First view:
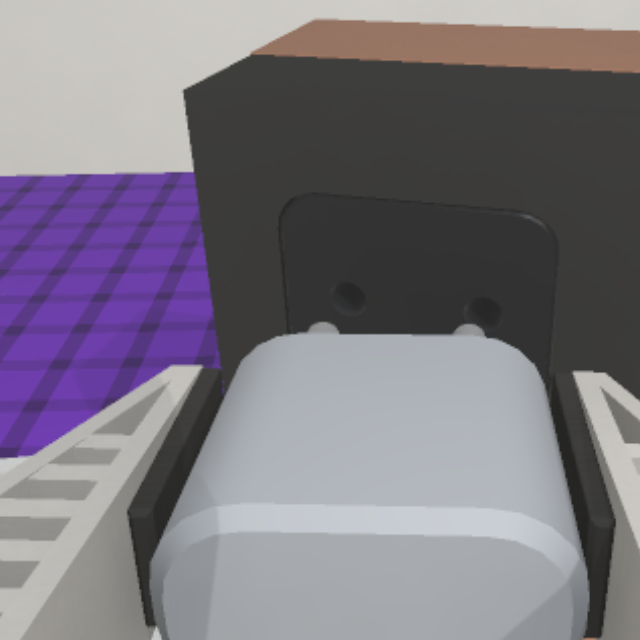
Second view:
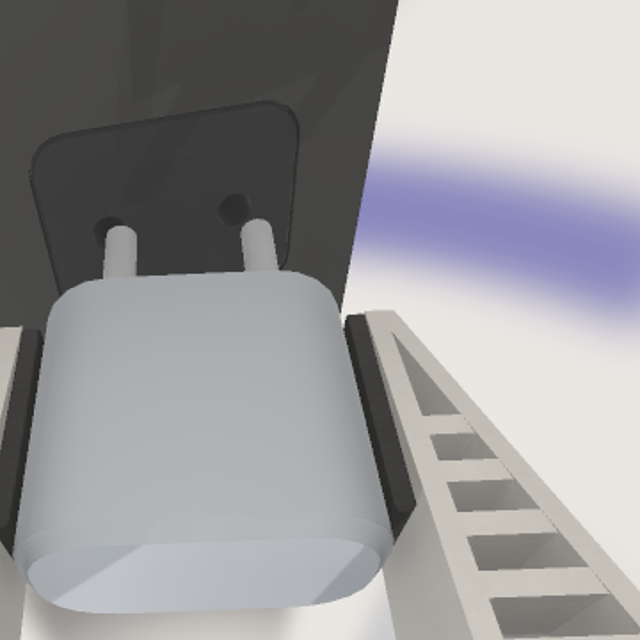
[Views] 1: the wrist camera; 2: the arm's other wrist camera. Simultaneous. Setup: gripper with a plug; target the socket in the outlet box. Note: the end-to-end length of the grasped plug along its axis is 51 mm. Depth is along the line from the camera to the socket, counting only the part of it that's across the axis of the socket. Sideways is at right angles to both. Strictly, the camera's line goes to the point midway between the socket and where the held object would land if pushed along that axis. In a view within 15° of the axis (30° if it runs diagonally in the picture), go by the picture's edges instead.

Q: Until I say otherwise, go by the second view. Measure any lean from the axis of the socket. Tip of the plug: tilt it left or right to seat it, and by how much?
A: Left by 14°
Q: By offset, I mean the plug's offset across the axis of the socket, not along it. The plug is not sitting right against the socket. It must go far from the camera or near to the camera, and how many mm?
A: Far from the camera, by 1.0 mm.
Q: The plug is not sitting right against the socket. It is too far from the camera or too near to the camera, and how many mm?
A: Too near to the camera, by 1.0 mm.
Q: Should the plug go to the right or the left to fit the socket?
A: It should go to the left.
